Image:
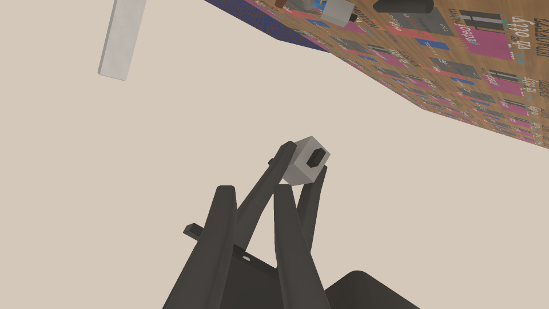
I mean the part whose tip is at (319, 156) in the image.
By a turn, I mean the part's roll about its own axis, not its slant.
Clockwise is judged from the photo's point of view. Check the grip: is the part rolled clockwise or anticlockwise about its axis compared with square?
Clockwise
